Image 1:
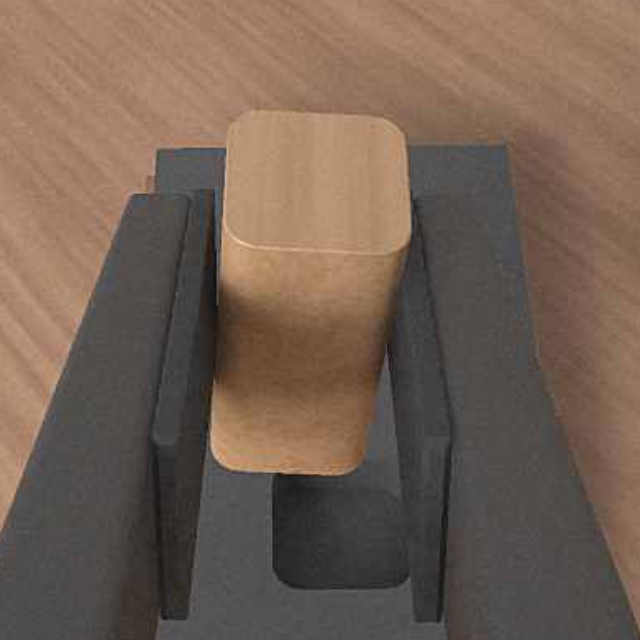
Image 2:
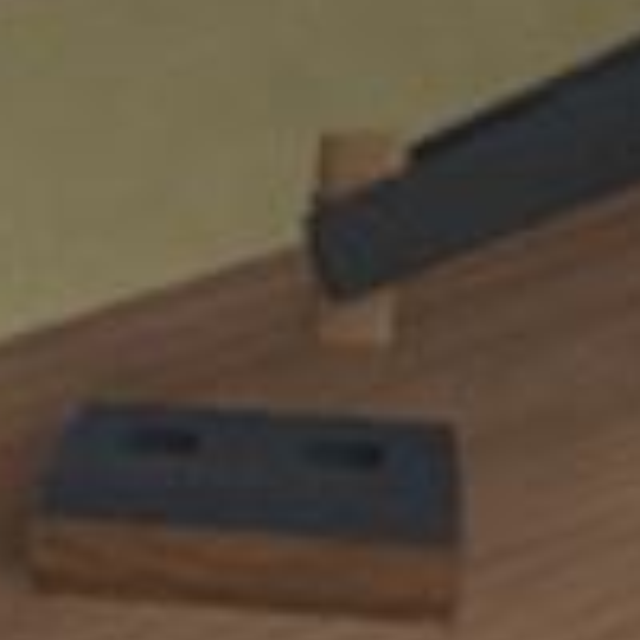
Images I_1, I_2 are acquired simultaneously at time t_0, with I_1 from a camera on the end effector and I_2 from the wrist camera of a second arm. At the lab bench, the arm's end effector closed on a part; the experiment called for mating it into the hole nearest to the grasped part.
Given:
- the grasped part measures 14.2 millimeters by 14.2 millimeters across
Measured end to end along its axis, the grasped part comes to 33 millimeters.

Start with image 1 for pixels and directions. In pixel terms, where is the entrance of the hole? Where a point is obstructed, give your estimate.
(341, 522)

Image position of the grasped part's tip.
(288, 406)

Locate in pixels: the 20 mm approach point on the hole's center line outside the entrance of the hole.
(346, 428)

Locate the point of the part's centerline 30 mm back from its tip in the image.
(314, 200)

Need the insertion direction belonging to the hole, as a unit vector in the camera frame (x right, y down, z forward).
[0.01, 0.63, 0.77]

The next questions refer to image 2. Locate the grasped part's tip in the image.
(349, 336)

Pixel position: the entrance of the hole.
(341, 453)

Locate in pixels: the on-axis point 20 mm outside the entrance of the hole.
(353, 343)

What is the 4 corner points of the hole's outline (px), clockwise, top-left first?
(303, 438), (382, 443), (381, 469), (299, 463)

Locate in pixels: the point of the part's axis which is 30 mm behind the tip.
(362, 148)

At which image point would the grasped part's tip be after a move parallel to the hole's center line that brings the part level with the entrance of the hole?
(336, 462)

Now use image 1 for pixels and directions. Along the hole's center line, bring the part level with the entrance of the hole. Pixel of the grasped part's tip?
(289, 515)

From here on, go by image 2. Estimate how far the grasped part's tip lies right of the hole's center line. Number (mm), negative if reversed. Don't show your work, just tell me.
-0.9

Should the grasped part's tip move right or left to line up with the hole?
right

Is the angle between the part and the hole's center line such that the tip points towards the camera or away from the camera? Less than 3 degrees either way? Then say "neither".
towards

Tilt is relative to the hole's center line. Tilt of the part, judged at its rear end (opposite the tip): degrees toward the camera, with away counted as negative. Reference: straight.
-4°

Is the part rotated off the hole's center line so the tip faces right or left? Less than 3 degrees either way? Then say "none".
none

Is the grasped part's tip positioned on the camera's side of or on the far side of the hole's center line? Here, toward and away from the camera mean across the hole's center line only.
camera's side

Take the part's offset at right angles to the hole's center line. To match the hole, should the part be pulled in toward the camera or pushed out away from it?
Pushed out

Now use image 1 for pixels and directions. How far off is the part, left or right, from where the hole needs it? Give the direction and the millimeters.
5.6 mm left

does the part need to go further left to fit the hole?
no
